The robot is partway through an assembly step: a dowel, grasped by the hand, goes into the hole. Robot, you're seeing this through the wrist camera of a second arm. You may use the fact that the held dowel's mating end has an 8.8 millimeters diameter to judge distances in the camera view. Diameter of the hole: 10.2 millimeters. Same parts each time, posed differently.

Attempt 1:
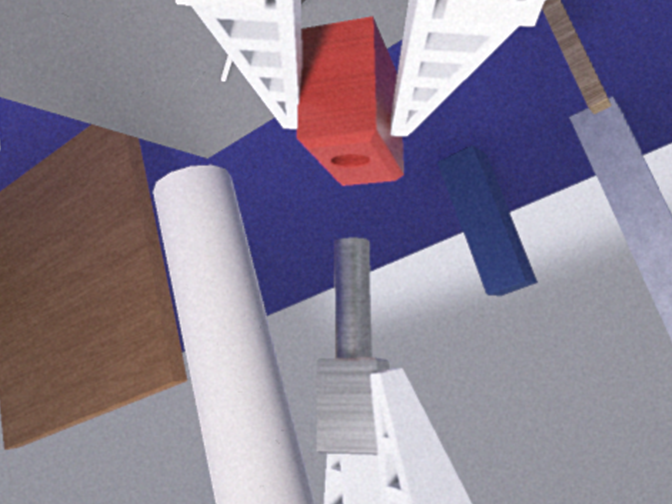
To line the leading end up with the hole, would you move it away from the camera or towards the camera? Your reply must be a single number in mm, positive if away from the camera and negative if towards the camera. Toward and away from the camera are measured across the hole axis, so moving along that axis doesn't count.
0.0
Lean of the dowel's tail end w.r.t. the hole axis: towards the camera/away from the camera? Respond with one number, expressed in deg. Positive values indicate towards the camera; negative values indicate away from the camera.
0
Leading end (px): [351, 241]
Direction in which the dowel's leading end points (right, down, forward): [0.00, -0.97, 0.25]

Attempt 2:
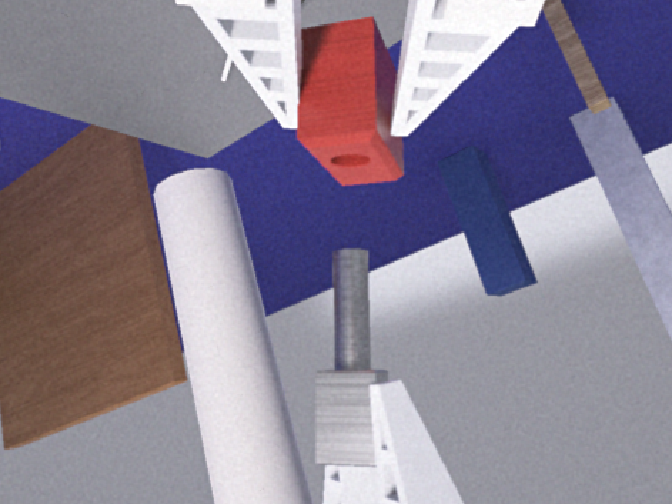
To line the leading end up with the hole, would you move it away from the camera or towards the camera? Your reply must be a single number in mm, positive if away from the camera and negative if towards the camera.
-0.6
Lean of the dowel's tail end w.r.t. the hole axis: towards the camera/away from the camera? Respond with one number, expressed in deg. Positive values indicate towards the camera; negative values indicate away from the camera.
-1
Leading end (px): [350, 252]
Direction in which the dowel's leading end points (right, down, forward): [-0.01, -0.97, 0.23]

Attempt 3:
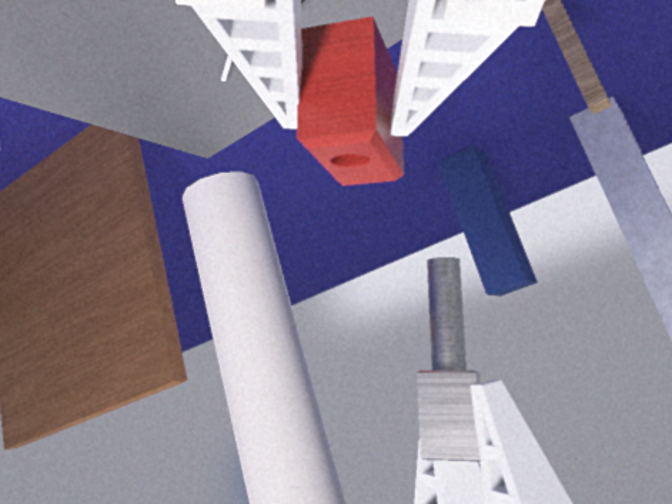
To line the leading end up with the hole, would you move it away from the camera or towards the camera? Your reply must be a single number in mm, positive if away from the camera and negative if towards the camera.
-14.1
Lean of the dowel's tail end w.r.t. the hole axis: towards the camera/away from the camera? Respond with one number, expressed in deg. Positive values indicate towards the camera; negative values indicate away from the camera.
0
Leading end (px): [443, 259]
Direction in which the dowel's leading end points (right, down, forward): [0.00, -0.97, 0.25]

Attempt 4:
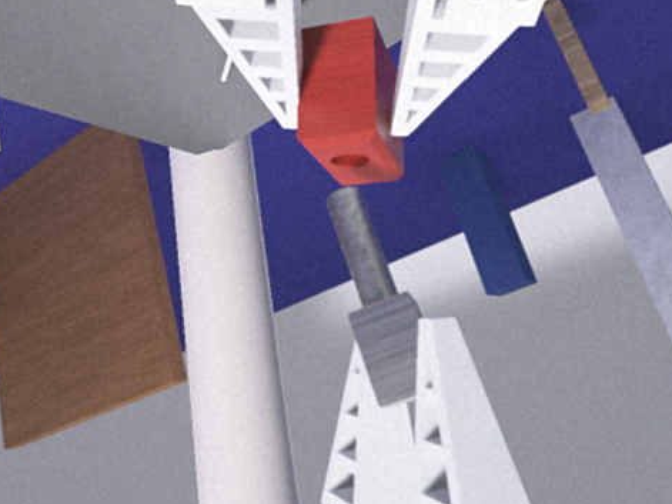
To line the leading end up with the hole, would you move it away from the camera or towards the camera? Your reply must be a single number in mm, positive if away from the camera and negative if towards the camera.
8.4
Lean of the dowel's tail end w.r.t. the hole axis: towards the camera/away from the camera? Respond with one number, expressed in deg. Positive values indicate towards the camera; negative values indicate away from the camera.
7
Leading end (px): [342, 195]
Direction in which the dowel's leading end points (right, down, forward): [-0.30, -0.88, 0.36]

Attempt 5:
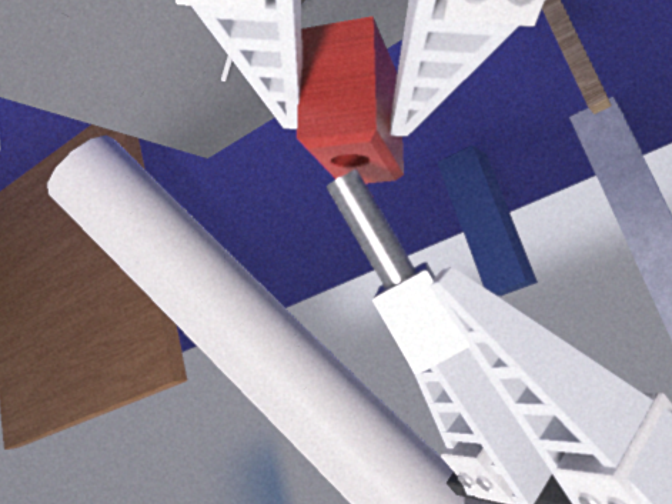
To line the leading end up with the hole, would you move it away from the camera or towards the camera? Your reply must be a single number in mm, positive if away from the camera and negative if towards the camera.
6.6
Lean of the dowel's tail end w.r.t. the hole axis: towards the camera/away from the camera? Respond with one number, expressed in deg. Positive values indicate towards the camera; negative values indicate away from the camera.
-14
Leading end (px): [341, 177]
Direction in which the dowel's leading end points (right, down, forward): [-0.50, -0.87, 0.02]

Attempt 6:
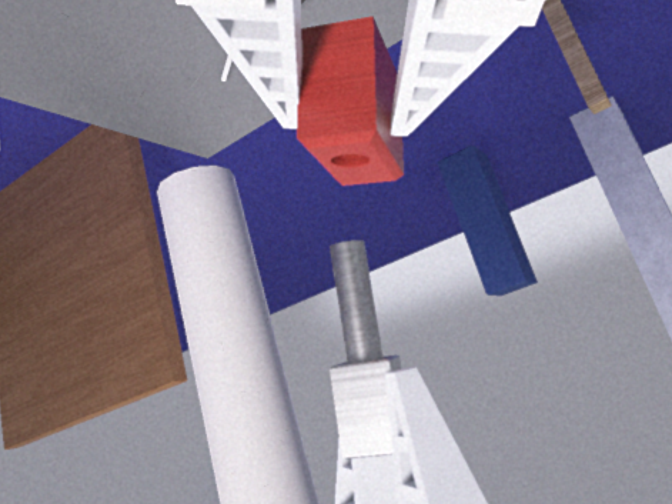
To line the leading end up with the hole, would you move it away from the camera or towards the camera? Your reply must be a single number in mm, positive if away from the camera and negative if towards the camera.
0.6
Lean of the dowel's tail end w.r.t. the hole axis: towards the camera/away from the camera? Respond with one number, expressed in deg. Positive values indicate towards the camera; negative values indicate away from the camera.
-4
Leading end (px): [346, 243]
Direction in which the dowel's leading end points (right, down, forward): [-0.15, -0.97, 0.19]

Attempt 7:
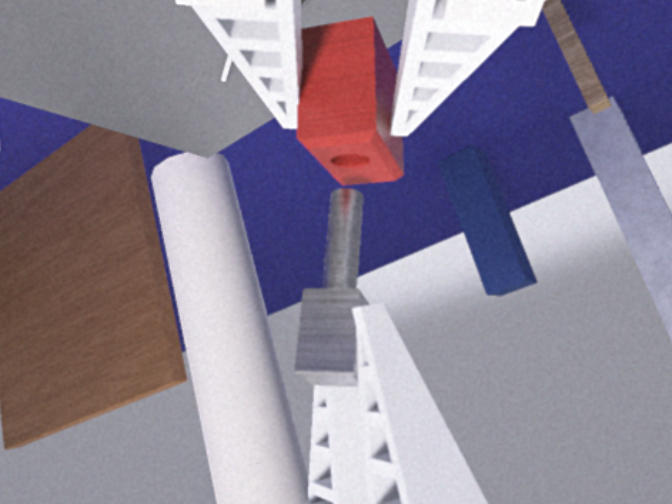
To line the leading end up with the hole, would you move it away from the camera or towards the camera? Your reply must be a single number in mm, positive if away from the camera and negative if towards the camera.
-9.4
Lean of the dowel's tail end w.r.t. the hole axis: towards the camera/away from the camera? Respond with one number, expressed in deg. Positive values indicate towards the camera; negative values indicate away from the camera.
11
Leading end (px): [347, 195]
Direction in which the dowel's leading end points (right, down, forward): [0.09, -0.90, 0.43]

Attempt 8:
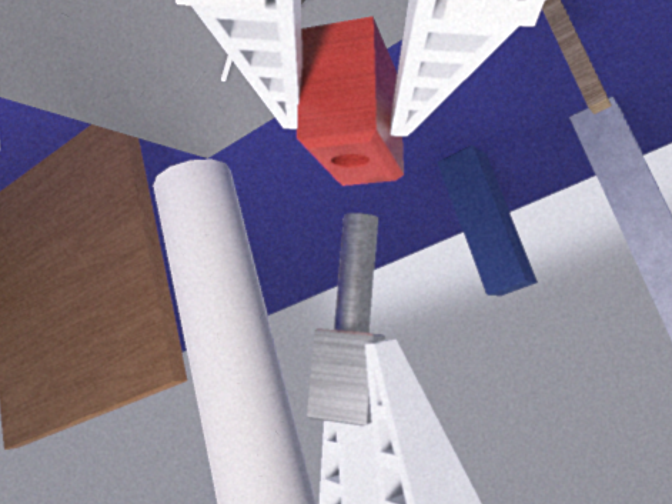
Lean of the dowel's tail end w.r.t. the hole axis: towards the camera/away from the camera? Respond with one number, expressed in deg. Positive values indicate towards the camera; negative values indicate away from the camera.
-4
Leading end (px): [360, 216]
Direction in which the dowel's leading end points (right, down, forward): [0.09, -0.98, 0.18]
